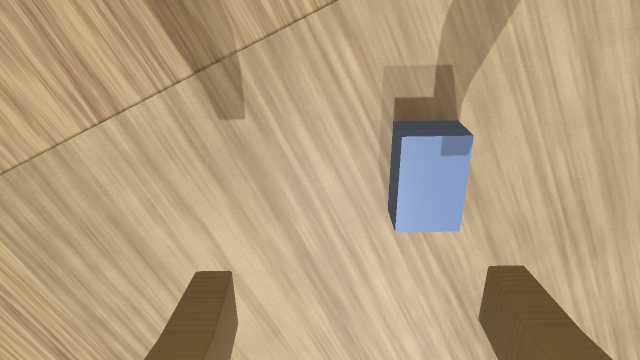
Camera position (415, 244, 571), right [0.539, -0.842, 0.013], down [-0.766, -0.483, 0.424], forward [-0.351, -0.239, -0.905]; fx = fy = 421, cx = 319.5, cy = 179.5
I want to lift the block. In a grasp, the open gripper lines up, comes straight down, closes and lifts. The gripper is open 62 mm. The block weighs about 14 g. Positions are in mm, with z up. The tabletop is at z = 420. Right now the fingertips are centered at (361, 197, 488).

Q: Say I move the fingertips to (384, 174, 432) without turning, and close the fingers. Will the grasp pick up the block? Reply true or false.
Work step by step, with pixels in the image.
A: Open fingertips: (347, 177) and (517, 174)
Their height above the table: 12 mm
Way in: clear.
The fingers overlap it by 6 mm from their tips.
Width at the pads: 23 mm
Once gripped, the pads press on it head-on.
Weight: about 14 g
Center of mass: (426, 176), 2 mm horizontally from the middle of where it's gripped
The pads can hold that.
Answer: true
